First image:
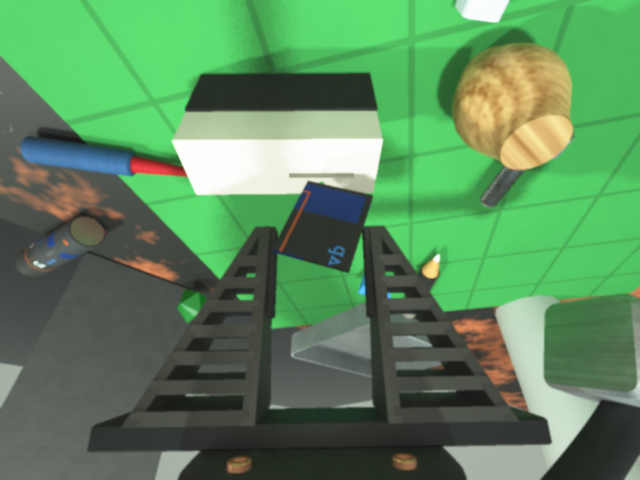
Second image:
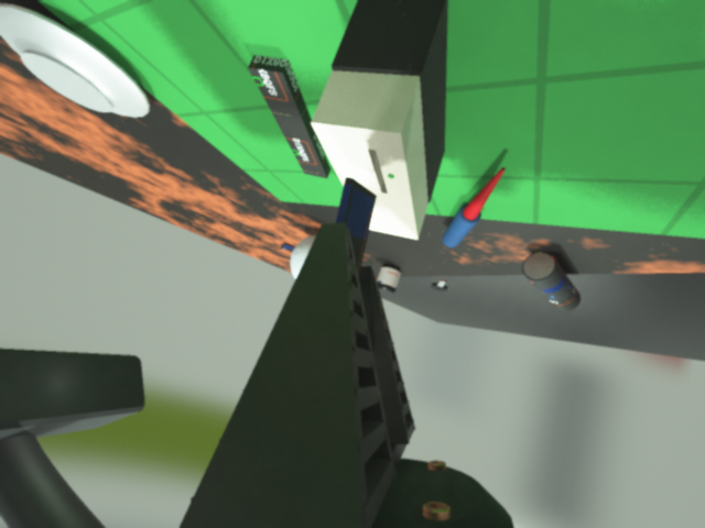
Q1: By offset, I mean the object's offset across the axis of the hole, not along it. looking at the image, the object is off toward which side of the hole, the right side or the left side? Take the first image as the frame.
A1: the right side
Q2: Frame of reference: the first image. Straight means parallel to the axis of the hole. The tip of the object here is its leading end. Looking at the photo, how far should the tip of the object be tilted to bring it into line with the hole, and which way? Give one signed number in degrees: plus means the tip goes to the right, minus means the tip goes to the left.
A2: -19°
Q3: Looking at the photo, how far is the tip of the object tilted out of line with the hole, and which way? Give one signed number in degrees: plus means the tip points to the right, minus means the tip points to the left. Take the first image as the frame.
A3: 19°
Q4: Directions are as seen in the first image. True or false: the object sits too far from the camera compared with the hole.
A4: False
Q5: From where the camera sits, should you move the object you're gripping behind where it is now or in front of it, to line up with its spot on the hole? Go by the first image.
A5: Behind
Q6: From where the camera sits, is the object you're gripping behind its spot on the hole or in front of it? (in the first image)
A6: In front
